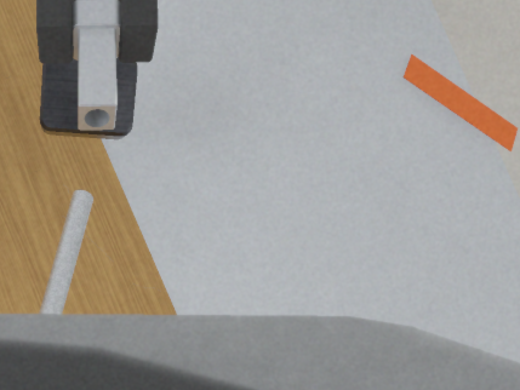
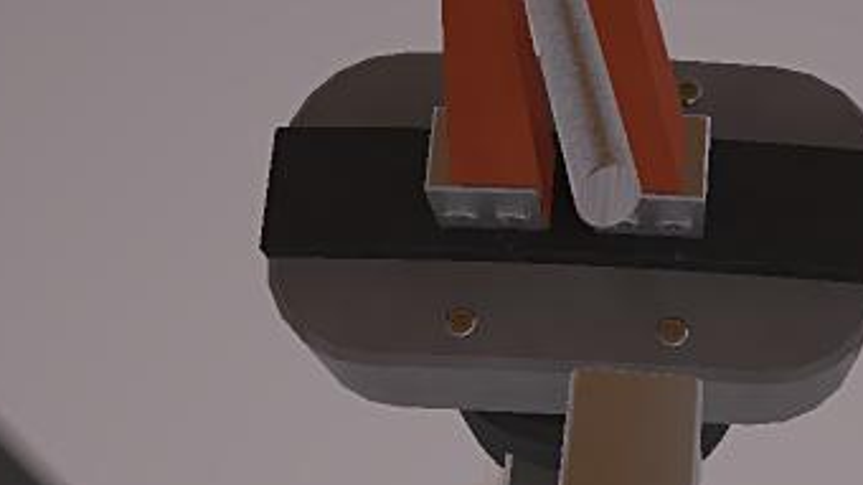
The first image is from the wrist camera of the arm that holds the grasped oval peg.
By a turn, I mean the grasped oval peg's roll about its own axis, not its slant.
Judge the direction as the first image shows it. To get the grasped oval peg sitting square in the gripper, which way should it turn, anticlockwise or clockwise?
clockwise
